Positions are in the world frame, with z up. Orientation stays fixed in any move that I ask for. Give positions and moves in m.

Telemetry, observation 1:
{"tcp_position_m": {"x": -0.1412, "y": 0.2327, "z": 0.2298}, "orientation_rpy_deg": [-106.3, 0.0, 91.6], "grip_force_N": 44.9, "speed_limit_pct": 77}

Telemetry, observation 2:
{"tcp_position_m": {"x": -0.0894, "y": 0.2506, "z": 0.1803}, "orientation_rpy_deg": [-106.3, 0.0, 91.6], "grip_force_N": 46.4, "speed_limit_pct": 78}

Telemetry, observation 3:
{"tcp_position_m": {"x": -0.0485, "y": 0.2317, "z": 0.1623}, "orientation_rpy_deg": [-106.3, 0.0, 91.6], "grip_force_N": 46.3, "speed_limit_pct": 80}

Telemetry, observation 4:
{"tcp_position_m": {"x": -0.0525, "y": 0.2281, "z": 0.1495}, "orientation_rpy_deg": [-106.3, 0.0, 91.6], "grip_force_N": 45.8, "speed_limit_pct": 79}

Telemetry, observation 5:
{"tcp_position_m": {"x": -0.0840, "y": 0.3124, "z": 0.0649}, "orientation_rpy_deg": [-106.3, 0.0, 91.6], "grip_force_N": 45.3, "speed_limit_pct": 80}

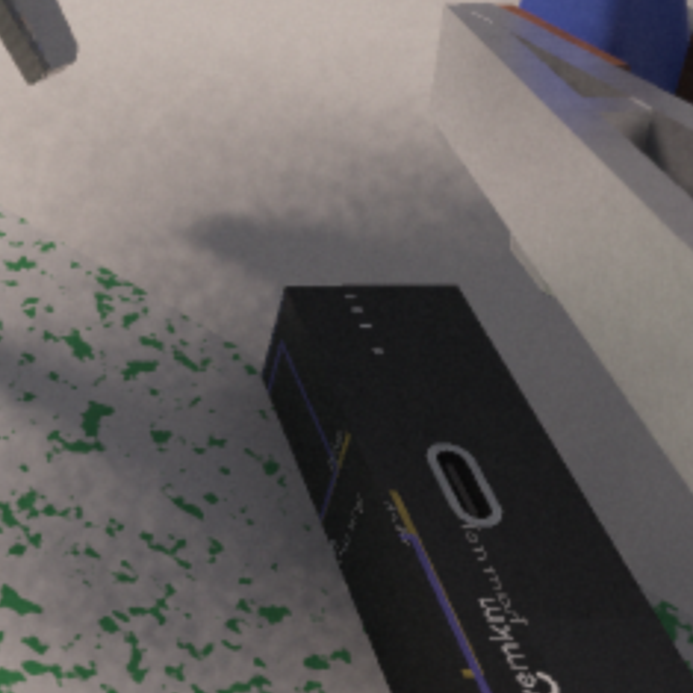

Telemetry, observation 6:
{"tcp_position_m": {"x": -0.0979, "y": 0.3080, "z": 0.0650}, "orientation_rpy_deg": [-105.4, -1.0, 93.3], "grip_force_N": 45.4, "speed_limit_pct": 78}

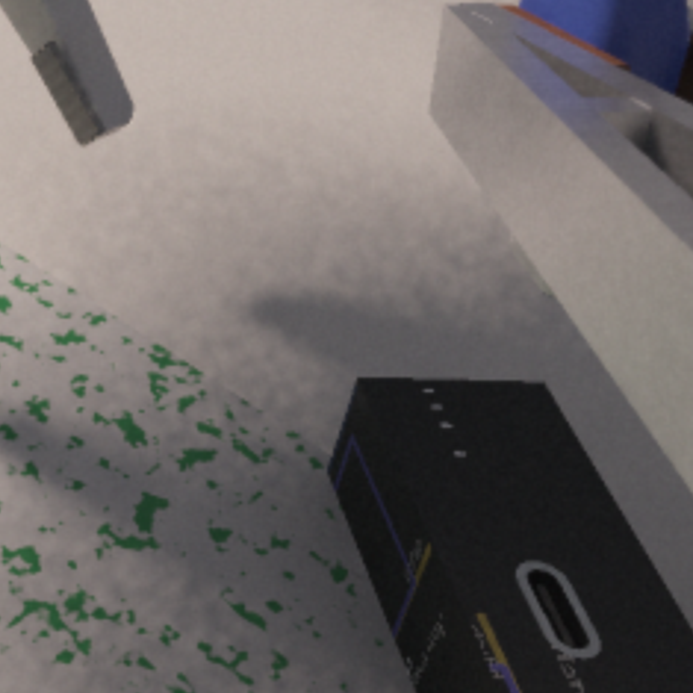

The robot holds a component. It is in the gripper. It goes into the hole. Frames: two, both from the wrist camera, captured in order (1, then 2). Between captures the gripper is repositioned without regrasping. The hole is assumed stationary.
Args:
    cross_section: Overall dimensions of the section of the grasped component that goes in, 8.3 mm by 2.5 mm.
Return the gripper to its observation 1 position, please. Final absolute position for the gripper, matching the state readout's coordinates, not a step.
{"x": -0.1412, "y": 0.2327, "z": 0.2298}
